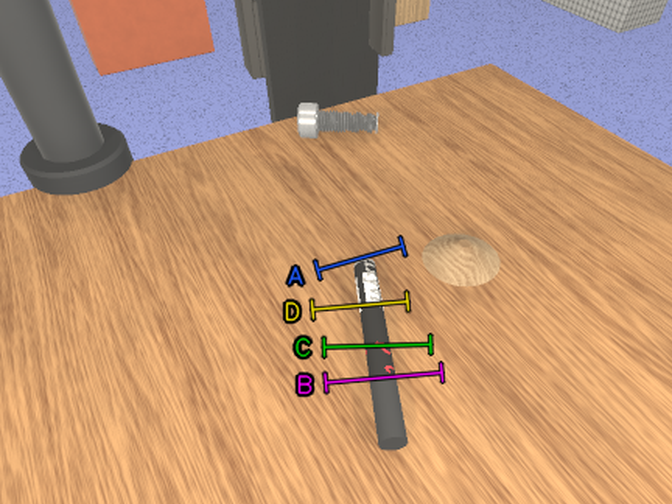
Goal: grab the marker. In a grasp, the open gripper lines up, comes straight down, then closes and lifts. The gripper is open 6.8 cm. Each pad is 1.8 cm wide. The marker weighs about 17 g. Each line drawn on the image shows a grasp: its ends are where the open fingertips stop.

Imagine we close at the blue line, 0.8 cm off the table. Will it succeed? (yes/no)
no
